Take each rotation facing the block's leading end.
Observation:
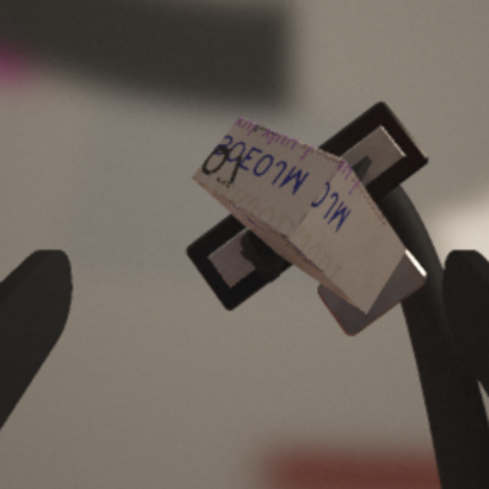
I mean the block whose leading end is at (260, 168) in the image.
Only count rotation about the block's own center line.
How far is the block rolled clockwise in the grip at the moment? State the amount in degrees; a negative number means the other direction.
-21.7
